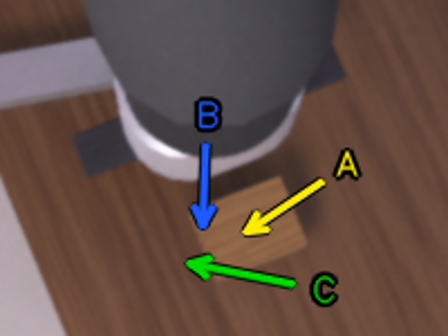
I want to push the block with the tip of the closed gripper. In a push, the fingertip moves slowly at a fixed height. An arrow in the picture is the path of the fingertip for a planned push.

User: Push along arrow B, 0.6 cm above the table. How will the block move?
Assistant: It slides, and turns counterclockwise by about 35° (seen from above).
